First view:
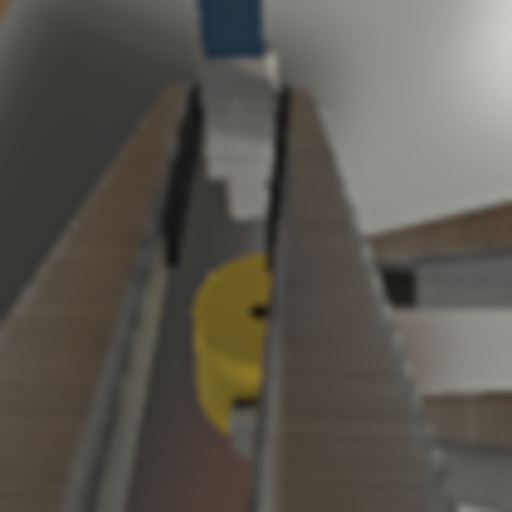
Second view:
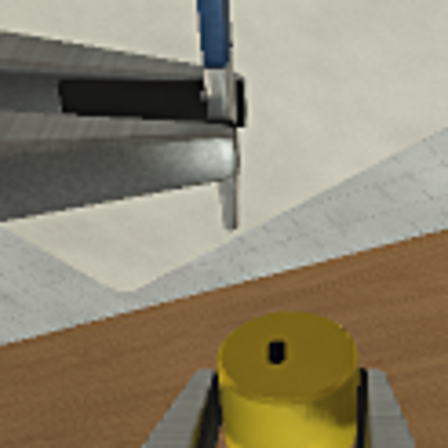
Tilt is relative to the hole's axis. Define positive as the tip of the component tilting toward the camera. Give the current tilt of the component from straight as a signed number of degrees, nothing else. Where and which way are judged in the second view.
2
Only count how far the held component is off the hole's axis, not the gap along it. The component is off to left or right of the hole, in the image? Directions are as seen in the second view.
Left
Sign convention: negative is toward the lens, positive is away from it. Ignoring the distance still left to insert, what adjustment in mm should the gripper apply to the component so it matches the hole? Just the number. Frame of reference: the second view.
-2.4
